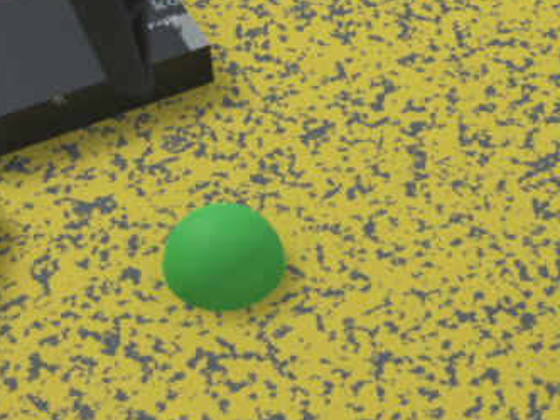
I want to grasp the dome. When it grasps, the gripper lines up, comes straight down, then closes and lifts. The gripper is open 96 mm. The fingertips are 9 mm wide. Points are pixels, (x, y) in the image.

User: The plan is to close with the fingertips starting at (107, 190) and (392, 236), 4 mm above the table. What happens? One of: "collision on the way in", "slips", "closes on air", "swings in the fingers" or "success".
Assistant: slips
